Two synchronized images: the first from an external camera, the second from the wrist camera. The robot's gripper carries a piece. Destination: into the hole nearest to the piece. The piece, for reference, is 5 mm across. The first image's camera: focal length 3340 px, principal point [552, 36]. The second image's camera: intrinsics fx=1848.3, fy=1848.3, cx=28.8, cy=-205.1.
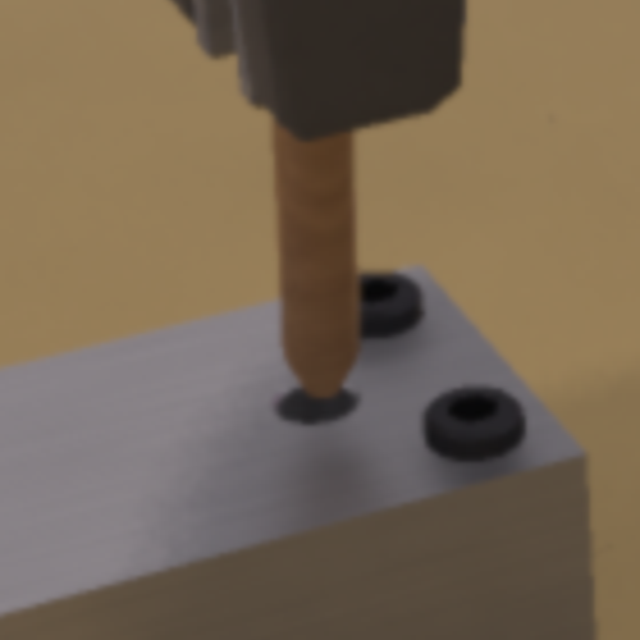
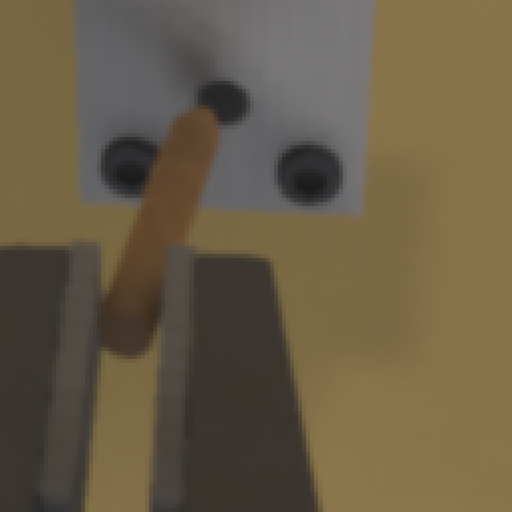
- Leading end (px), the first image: [322, 386]
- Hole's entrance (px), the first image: [316, 401]
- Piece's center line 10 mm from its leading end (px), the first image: [318, 266]
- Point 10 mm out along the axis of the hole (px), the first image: [304, 268]
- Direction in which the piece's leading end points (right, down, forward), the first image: [-0.01, 0.83, 0.56]
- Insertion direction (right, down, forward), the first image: [0.05, 0.91, 0.42]
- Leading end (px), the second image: [201, 116]
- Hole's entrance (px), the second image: [221, 104]
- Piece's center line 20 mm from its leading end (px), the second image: [154, 246]
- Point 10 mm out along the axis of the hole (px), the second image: [219, 168]
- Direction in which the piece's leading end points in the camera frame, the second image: [0.29, -0.43, 0.86]
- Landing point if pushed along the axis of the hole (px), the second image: [202, 102]
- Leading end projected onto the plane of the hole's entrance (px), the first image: [325, 414]
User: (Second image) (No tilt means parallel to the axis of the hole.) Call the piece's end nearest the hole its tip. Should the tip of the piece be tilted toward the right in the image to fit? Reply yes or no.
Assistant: no
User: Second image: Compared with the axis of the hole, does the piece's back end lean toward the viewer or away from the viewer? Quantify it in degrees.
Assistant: Toward, 1 degree
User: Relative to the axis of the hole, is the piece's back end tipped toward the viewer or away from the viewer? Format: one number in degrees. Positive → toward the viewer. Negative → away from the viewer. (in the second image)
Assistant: 1
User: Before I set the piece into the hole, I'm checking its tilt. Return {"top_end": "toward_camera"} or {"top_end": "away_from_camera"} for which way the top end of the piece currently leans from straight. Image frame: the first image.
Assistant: {"top_end": "toward_camera"}
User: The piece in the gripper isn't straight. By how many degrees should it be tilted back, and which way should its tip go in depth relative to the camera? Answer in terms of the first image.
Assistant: 10°, tip toward the camera
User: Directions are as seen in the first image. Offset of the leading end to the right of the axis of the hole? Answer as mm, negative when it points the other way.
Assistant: 0.5
